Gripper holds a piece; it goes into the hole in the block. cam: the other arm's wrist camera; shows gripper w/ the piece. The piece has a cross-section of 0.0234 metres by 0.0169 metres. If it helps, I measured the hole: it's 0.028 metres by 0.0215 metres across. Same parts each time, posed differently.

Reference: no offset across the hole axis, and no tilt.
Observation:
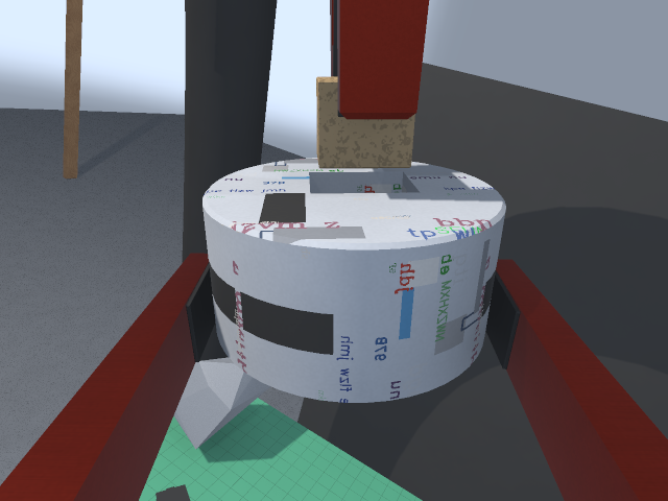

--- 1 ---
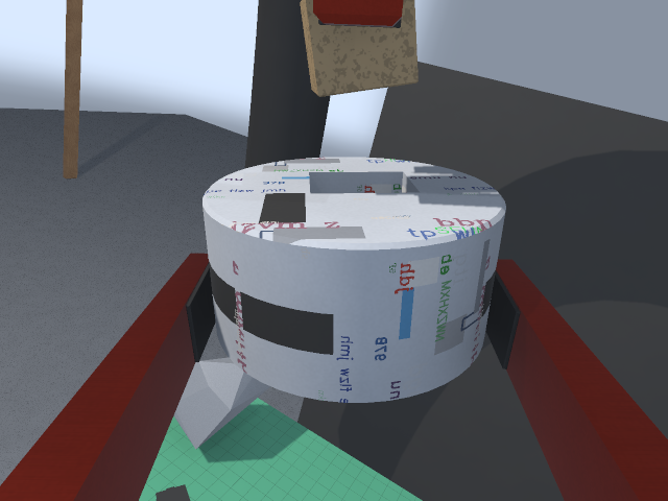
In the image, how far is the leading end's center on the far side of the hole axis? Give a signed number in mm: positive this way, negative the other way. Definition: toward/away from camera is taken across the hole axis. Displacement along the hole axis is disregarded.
-3

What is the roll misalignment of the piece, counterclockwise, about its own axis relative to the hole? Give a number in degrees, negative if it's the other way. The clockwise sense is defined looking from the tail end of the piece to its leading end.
+3.9

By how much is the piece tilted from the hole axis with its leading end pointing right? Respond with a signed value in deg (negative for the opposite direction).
+7.4

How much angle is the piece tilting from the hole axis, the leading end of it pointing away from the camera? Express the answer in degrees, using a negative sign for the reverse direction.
+1.4
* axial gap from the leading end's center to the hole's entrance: 25 mm

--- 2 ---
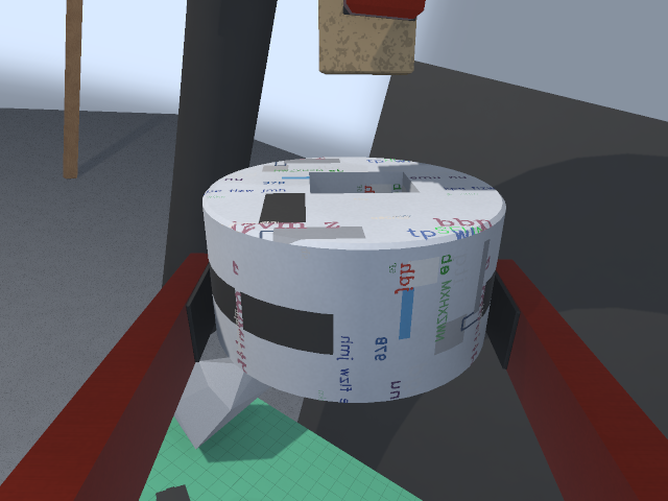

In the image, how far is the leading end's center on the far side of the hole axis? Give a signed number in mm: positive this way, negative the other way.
+7

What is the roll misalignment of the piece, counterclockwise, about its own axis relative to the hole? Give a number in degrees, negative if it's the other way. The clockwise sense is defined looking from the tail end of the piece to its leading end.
-7.6

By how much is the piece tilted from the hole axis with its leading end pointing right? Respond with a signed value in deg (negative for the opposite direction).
+0.3

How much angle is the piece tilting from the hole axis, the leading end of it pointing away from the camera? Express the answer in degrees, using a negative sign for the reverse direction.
-4.7
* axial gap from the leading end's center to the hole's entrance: 27 mm

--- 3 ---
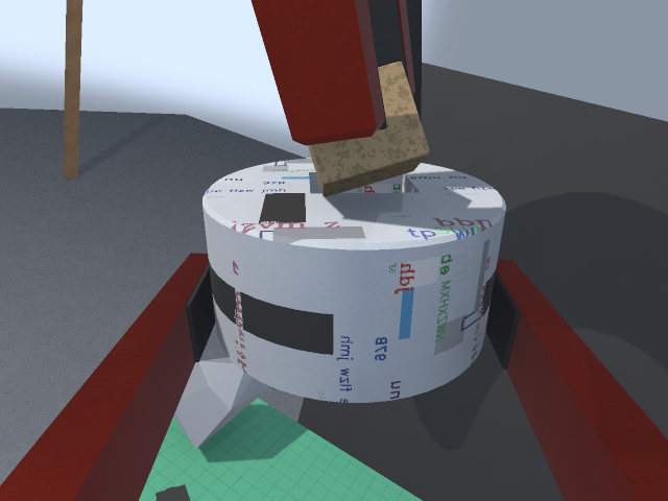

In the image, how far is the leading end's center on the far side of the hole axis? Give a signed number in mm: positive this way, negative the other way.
-20

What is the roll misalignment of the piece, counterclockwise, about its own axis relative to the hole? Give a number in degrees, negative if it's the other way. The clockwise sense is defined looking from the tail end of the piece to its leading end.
+1.5

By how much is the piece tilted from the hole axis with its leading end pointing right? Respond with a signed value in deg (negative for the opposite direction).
+19.1

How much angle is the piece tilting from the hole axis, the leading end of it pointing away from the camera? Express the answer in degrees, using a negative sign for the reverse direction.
-25.5
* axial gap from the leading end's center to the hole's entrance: 7 mm

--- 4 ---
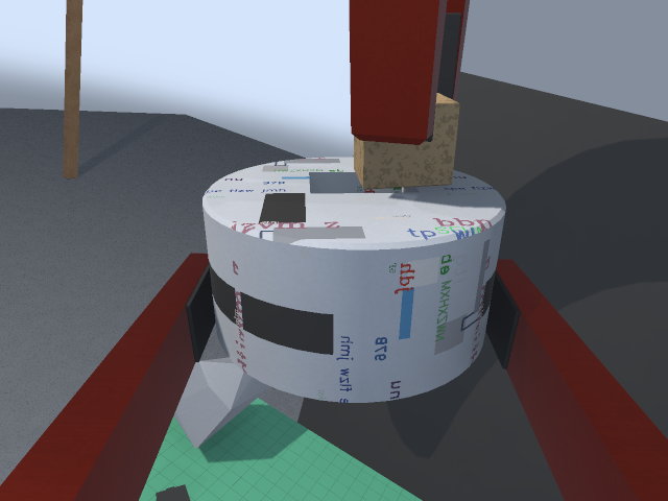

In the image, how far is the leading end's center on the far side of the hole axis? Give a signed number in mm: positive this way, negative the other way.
+2

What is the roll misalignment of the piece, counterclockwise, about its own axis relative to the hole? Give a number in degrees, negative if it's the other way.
+2.1

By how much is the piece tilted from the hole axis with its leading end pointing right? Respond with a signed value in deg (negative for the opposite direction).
+1.4

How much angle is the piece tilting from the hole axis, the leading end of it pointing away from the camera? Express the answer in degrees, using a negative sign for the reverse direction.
+3.4
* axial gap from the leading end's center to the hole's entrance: 1 mm

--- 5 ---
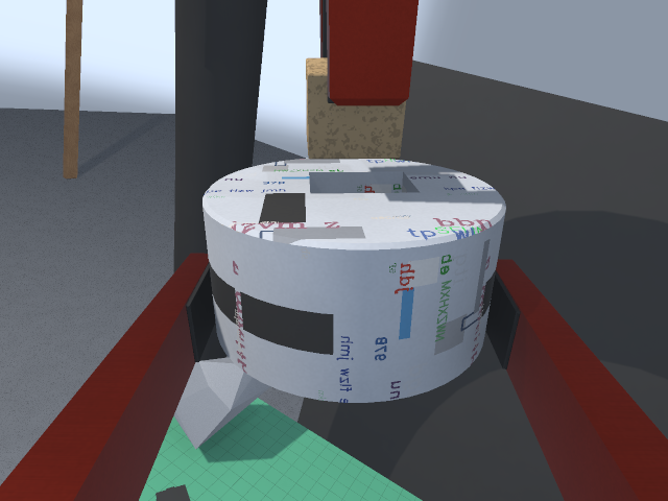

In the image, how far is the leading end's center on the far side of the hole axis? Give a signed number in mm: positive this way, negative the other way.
+2

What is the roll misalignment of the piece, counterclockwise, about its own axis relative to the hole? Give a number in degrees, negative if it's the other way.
+0.9

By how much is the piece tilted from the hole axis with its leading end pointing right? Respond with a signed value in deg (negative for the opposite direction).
-1.5

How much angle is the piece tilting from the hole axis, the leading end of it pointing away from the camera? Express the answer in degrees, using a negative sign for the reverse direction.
+10.4
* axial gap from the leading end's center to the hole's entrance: 9 mm

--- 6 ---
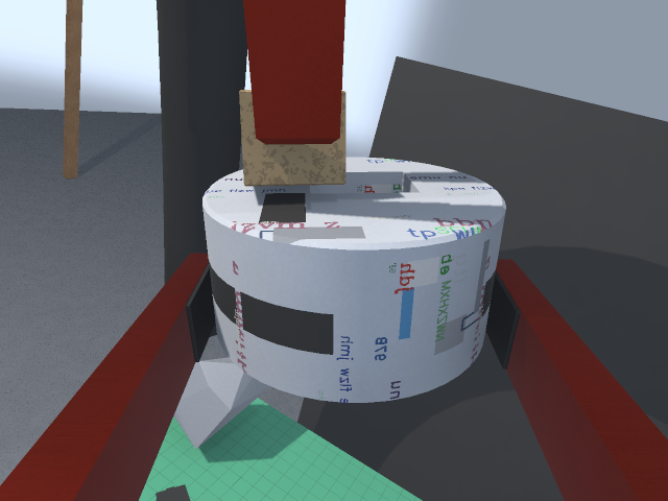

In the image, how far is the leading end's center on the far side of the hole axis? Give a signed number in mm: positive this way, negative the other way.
-12

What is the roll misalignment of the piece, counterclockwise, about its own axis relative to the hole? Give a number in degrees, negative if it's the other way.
+4.2

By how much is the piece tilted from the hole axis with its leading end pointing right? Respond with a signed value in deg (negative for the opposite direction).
+0.6

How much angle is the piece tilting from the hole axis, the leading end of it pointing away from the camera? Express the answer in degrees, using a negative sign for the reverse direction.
-9.1
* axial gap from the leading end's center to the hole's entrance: 3 mm

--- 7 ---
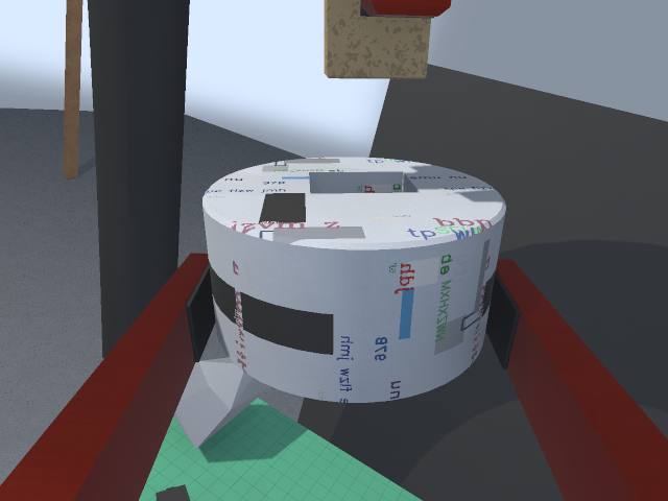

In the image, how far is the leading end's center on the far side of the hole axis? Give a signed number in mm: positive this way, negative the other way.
+1

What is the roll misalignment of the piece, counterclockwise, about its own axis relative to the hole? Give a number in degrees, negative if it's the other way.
0.0

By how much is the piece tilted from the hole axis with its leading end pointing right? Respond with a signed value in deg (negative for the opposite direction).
0.0

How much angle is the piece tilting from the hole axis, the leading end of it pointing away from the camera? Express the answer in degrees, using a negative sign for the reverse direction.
-0.1
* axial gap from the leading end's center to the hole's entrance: 27 mm
